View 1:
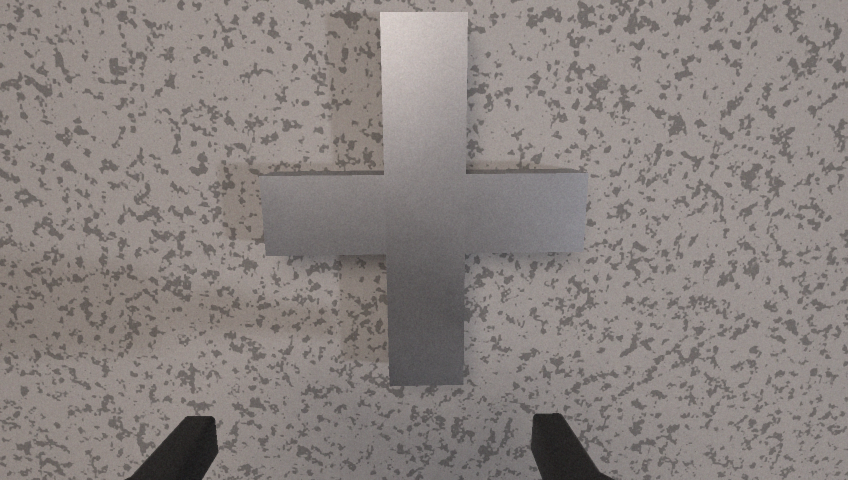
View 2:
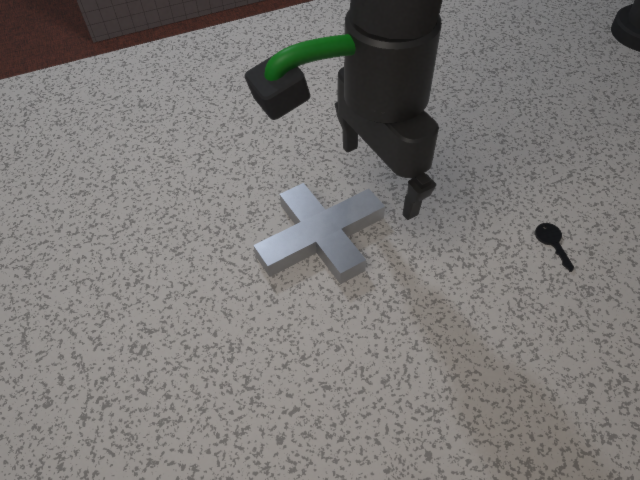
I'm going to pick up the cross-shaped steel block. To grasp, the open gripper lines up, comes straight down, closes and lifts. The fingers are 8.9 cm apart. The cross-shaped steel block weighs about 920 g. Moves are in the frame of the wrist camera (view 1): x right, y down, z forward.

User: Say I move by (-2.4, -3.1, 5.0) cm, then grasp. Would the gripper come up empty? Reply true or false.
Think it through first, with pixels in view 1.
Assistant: Open fingertips: (210, 302) and (442, 302)
Their height above the table: 1.1 cm
Way in: a finger hits the cross-shaped steel block at (447, 325).
Answer: true

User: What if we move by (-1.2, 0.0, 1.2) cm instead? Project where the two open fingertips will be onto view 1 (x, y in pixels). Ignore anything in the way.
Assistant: (196, 419) and (485, 417)

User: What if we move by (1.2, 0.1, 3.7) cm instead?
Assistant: (295, 396) and (543, 394)
